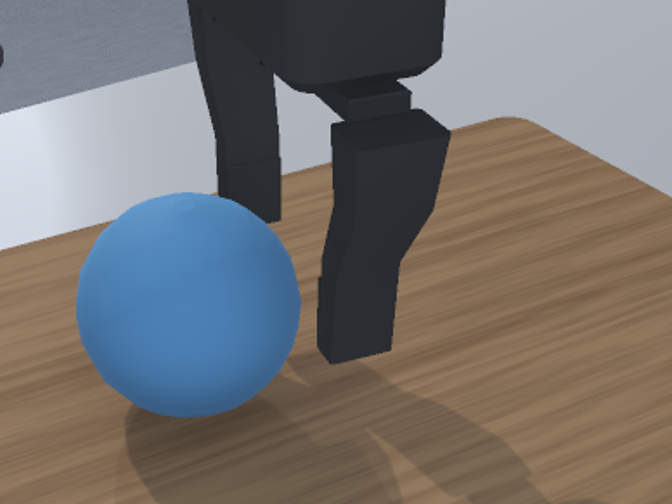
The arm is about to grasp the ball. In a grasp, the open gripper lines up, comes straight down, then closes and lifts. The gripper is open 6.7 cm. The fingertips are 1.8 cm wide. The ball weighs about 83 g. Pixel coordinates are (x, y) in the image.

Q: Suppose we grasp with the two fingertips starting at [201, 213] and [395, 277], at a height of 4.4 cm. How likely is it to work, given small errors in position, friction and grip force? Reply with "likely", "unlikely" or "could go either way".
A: unlikely
